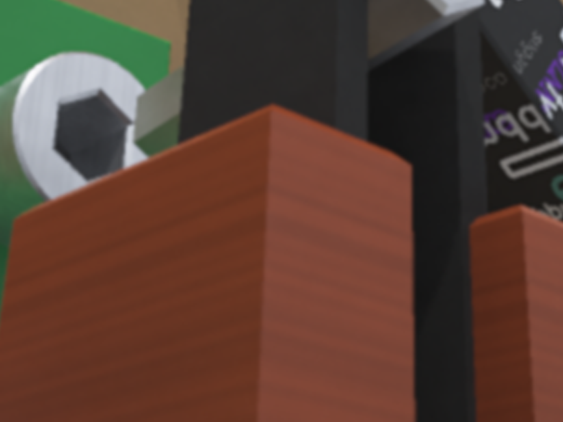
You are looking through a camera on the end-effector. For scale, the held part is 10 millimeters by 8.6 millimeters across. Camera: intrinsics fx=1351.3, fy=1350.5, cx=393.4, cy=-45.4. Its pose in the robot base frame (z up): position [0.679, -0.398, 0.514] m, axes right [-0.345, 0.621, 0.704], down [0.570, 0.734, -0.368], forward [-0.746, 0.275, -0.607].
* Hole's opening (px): (94, 135)
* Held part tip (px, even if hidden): (169, 132)
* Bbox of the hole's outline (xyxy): [57, 94, 130, 178]
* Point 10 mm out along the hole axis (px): (149, 108)
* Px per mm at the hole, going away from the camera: 7.5
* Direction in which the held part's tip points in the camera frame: [-0.62, 0.41, 0.67]
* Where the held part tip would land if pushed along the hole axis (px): (91, 169)
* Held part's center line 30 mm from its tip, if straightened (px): (376, 33)
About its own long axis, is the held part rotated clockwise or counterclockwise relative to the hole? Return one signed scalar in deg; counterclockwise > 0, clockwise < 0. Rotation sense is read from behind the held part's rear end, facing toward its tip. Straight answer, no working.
-1
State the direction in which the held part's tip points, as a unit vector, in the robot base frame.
[-0.06, 0.10, -0.99]
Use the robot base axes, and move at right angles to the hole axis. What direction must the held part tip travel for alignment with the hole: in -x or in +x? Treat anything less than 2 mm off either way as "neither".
-x
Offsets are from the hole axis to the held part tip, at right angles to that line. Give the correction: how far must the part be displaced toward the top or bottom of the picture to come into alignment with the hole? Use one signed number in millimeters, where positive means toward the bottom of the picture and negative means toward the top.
-3.1 mm
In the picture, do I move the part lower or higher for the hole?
Move it higher in the picture.
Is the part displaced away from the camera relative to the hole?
No
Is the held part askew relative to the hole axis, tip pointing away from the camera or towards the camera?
Away
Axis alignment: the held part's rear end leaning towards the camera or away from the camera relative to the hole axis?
Towards
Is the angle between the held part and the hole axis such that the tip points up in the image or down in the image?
Down
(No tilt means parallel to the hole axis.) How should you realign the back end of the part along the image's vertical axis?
Tilt it down
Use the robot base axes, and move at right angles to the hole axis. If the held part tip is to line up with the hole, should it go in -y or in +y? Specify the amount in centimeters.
-y, 0.19 cm
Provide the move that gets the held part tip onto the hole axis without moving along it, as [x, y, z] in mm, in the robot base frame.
[-3.4, -1.9, 0.0]
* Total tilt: 7 deg
